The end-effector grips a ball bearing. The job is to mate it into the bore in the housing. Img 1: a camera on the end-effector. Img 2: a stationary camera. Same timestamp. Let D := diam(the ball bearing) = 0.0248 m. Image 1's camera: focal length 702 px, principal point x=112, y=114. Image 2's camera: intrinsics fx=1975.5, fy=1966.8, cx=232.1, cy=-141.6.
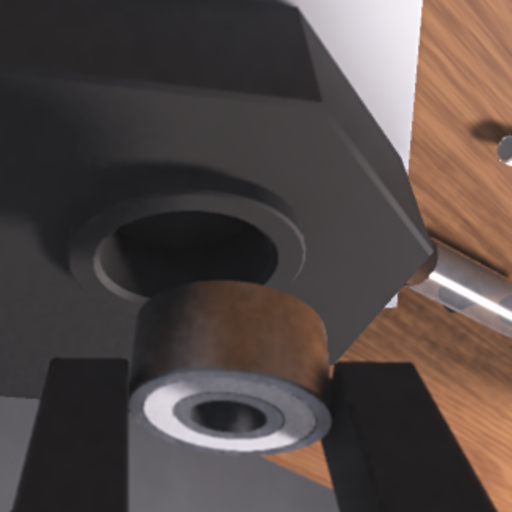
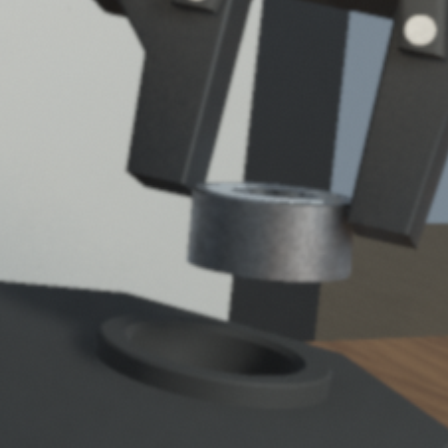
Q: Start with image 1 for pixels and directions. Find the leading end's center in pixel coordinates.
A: x=228, y=332

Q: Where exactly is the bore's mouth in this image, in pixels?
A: x=185, y=264

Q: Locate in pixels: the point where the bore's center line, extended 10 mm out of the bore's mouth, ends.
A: x=188, y=327

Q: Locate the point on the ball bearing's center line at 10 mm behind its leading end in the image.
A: x=227, y=407

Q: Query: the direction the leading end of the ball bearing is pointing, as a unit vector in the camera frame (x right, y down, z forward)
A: [0.13, -0.70, 0.70]

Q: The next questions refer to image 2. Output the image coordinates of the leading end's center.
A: x=268, y=267

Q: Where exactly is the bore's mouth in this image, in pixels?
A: x=215, y=347

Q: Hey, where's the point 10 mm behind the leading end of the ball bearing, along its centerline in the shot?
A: x=273, y=200

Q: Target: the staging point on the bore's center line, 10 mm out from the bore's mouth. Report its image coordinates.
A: x=227, y=281

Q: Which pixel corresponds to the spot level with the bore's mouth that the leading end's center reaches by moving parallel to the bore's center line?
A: x=253, y=349

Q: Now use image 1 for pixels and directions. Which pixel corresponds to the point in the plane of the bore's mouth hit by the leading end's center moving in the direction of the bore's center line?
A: x=220, y=249

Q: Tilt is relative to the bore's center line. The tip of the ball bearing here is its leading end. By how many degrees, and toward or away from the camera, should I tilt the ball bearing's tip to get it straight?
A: 2 degrees, toward the camera.

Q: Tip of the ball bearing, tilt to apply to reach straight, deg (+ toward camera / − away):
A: 2°

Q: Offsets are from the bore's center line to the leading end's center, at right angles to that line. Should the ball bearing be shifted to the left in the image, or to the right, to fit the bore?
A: It should be shifted to the left.

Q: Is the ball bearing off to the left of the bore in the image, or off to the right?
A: It's off to the right.

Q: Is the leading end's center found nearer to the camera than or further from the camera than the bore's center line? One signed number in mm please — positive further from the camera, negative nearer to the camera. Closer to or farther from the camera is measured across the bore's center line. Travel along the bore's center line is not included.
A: -3.5

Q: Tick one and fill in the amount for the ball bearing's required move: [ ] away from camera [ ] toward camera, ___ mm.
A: Away from camera, 3.5 mm

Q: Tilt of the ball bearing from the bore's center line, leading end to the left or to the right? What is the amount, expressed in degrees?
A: 6° right

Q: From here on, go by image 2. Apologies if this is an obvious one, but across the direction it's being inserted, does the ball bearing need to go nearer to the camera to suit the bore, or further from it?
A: nearer

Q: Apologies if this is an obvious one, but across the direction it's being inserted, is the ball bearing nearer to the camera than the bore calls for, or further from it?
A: further
